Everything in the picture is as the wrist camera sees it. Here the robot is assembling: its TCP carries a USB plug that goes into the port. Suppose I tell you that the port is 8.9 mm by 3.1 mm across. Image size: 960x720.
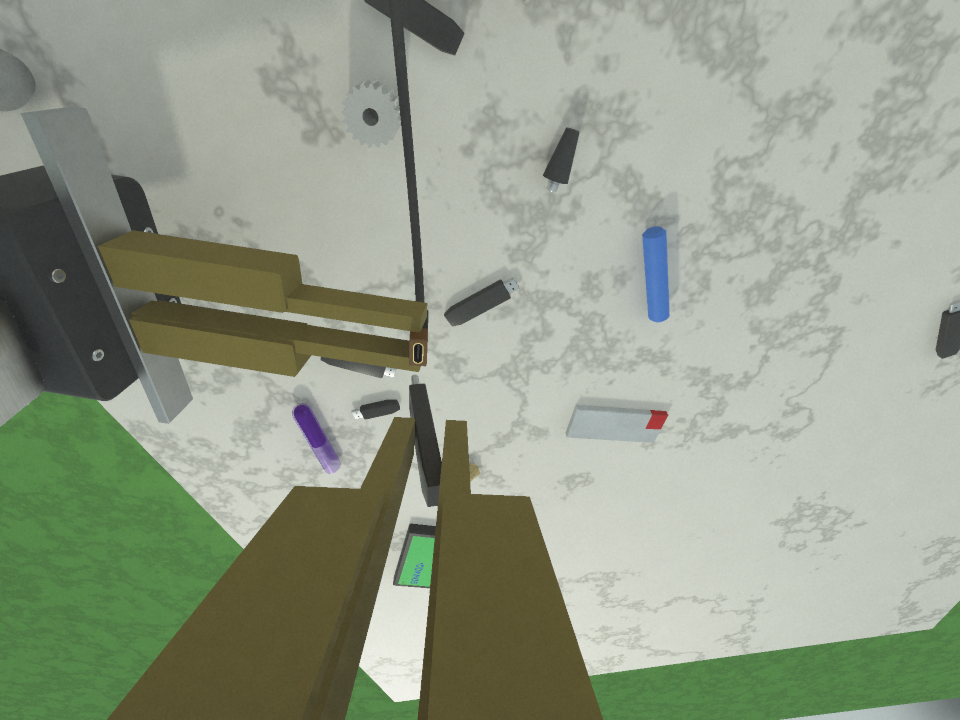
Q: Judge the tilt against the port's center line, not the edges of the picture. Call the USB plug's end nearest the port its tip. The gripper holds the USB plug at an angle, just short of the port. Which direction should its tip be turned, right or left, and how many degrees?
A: Right, 9 degrees

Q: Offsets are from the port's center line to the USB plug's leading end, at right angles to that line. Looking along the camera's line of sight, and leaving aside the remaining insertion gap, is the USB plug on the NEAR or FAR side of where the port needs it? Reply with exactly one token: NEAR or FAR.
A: FAR

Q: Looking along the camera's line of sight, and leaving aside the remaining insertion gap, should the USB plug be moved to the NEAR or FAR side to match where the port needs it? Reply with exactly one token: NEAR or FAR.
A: NEAR

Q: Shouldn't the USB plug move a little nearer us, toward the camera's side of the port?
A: Yes

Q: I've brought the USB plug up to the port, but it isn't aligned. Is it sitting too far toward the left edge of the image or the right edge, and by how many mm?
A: The left edge, 0.6 mm

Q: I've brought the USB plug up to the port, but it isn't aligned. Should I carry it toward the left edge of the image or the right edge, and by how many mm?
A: The right edge, 0.6 mm

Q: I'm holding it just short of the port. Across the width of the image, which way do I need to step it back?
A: To the right.
